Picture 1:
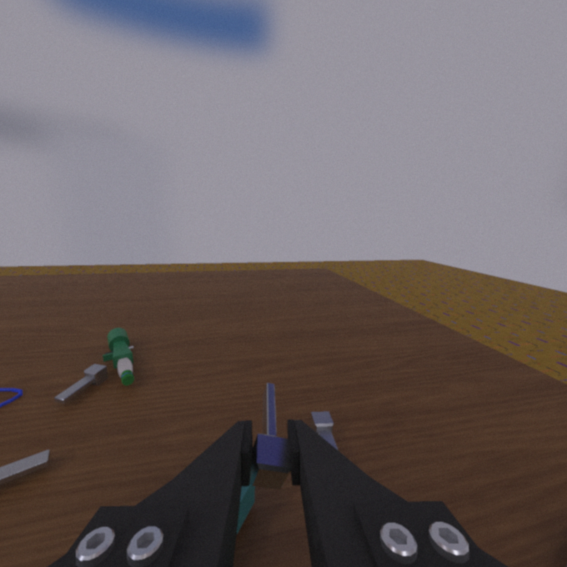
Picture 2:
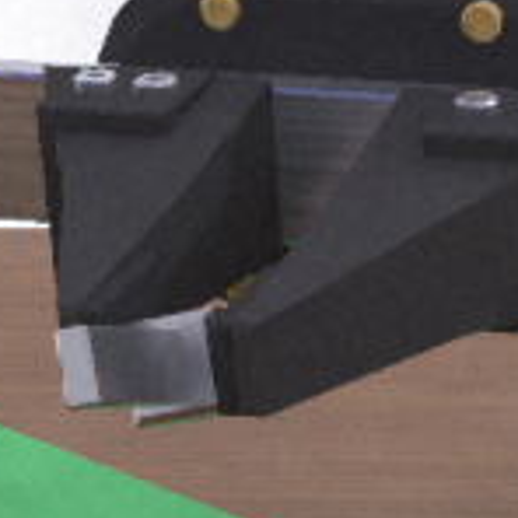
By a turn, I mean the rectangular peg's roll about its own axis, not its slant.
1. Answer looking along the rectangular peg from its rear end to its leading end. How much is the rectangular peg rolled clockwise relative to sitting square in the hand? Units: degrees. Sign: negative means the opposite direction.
+16
